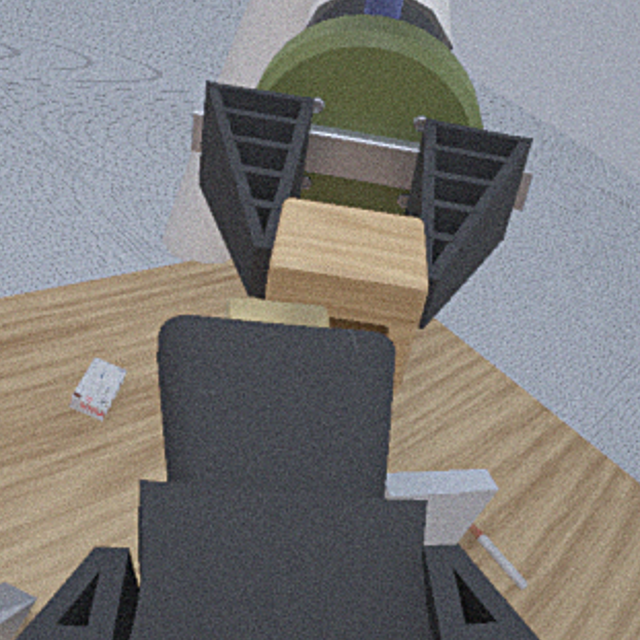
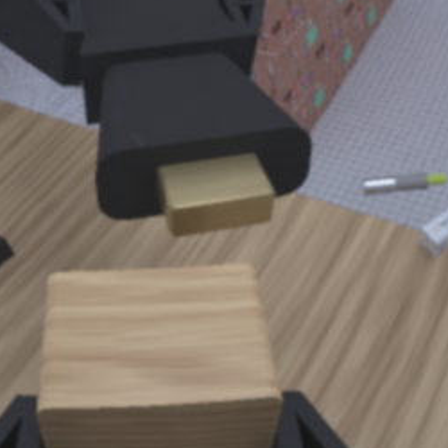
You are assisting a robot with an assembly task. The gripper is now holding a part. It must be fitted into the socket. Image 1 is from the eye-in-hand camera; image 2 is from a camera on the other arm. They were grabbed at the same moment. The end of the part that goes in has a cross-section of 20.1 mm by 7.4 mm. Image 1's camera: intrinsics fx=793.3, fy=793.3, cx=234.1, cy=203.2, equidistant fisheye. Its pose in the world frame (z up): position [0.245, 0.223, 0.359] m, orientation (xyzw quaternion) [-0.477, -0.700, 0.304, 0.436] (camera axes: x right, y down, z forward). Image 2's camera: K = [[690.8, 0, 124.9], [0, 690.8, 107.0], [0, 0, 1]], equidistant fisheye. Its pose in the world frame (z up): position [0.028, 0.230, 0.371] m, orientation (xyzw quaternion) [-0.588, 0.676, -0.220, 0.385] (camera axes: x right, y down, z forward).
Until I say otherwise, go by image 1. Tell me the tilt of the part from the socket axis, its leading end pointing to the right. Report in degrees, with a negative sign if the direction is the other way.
-7
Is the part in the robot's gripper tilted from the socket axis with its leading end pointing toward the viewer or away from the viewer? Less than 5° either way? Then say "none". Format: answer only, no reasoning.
none
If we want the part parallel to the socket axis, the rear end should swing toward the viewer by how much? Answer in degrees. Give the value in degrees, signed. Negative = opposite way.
1
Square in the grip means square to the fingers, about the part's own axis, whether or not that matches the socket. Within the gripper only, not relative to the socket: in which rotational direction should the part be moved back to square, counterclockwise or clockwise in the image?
Counterclockwise
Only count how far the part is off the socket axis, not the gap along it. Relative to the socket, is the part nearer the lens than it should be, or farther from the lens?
Nearer
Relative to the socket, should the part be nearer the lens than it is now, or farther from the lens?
Farther
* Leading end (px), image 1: (275, 315)
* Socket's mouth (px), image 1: (340, 333)
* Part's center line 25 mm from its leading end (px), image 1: (276, 407)
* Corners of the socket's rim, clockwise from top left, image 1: (296, 311), (390, 326), (383, 354), (291, 339)
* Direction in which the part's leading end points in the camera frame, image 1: [0.03, -0.53, 0.85]
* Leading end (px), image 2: (223, 215)
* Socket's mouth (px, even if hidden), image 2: (149, 326)
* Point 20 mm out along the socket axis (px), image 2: (144, 249)
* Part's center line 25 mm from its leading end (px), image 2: (192, 140)
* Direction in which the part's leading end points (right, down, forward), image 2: [0.15, 0.51, -0.84]
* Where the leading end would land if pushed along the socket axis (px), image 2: (234, 271)
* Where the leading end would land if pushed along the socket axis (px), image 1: (283, 274)
